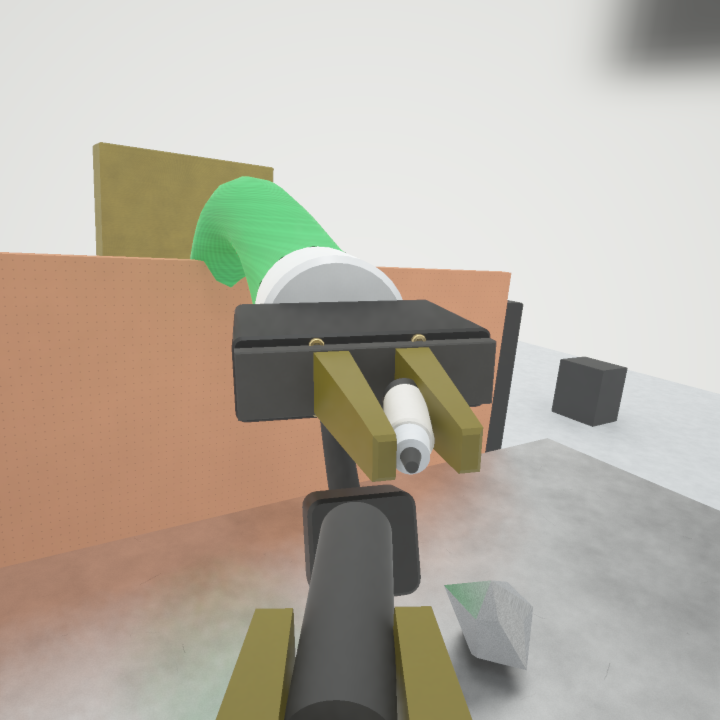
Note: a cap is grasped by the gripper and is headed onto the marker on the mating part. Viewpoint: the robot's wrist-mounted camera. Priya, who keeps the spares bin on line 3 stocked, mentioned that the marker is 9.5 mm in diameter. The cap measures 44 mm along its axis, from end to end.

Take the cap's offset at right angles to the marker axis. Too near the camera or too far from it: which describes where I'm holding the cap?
Too far from it.
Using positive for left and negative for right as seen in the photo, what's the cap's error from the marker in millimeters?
+11 mm
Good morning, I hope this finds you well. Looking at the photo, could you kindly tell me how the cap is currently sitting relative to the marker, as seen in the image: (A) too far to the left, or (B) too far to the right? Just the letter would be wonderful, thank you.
A
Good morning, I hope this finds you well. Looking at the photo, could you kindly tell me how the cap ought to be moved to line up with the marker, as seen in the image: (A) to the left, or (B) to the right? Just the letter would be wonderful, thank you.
B
